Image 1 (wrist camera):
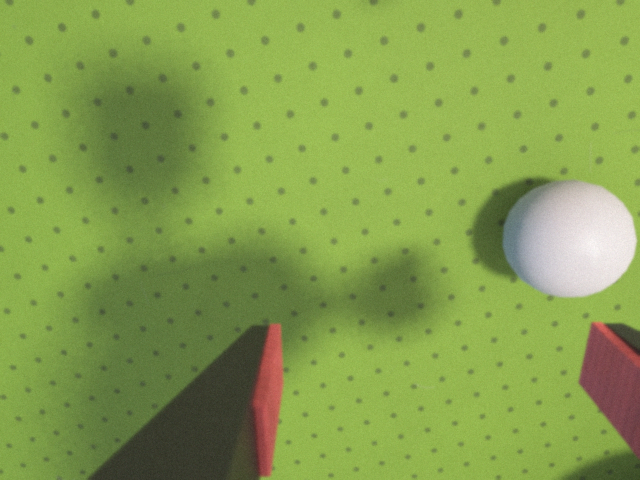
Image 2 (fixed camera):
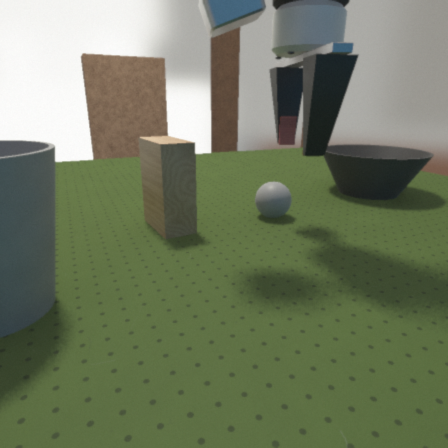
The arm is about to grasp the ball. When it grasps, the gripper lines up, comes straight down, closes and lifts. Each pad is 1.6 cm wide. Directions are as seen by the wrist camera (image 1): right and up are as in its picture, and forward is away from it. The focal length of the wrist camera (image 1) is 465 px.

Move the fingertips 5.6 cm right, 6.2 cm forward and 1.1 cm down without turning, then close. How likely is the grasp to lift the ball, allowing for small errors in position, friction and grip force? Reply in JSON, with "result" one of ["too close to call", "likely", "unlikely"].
{"result": "unlikely"}
